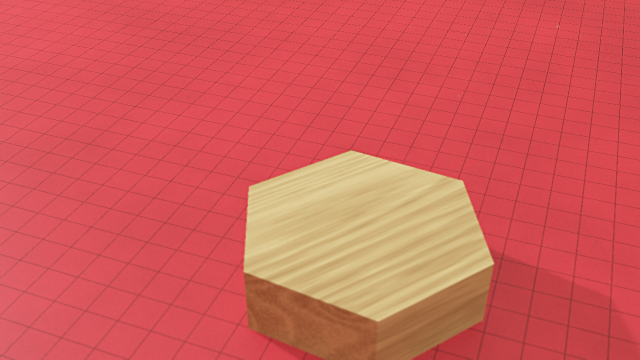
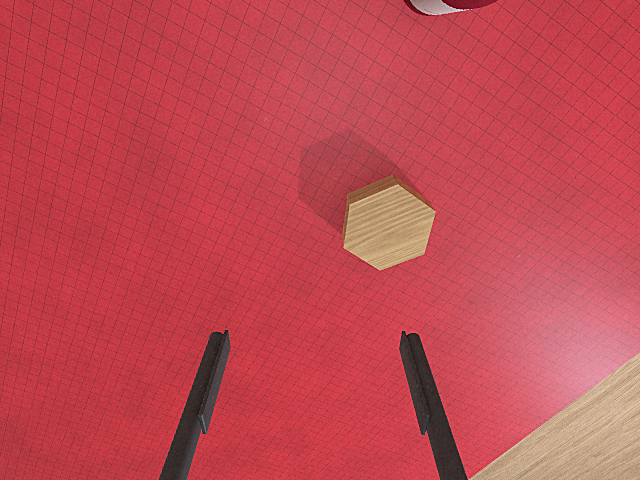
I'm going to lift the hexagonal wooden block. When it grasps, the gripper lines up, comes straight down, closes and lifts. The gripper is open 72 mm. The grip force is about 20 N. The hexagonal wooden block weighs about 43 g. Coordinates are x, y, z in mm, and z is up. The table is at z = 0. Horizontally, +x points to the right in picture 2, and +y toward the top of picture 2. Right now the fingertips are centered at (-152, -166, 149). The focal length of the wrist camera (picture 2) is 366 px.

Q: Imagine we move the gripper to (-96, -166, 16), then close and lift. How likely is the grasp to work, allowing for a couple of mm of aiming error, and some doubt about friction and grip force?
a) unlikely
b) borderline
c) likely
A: c

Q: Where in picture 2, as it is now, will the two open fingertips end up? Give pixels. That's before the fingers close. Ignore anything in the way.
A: (342, 207) and (439, 207)

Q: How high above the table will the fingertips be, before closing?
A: 16 mm

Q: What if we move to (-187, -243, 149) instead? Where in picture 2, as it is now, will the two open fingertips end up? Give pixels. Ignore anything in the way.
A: (179, 447) and (317, 447)

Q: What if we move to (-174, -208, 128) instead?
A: (204, 367) and (341, 368)

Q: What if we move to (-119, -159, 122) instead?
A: (308, 286) and (459, 287)

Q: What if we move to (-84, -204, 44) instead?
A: (360, 270) and (459, 271)
